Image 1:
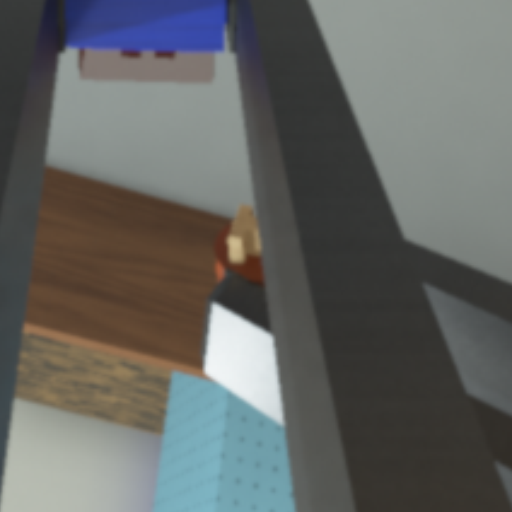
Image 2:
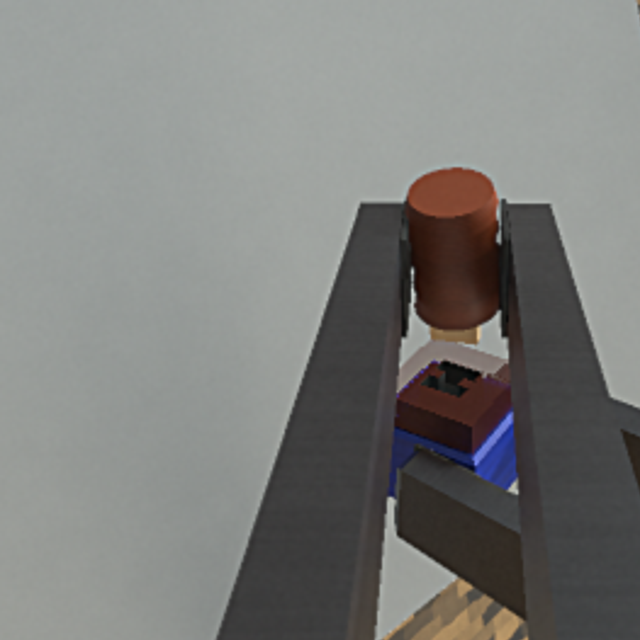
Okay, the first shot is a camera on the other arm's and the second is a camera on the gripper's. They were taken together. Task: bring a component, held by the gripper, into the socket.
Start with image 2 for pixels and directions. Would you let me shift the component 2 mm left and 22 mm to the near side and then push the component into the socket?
Not yet. That move goes the wrong way. Swing the component's tail end 2° right and 5° to the far side, pivoting on its leading end. Roll it 16° clockwise, as seen from its tail end. Move the component 2 mm left and 22 mm to the far side. Then push it straight in.
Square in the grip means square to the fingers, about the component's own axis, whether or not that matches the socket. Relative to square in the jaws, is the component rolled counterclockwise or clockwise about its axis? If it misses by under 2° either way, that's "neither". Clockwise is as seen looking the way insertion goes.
clockwise
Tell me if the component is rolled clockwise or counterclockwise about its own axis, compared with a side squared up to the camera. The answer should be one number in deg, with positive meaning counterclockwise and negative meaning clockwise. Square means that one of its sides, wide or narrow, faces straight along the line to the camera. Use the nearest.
-17
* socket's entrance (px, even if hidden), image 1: [149, 41]
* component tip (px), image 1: [256, 223]
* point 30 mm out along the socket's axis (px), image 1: [150, 178]
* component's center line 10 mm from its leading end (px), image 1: [260, 267]
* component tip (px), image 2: [460, 327]
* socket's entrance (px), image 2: [451, 378]
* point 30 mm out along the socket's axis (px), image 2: [448, 240]
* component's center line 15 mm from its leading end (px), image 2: [454, 251]
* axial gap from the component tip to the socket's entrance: 27 mm
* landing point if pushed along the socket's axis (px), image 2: [462, 457]
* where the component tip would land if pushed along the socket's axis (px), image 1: [264, 96]
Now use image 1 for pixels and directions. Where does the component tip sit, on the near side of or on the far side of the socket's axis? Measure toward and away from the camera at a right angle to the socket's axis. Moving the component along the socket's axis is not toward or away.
near side
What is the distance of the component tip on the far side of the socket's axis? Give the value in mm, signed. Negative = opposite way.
-13
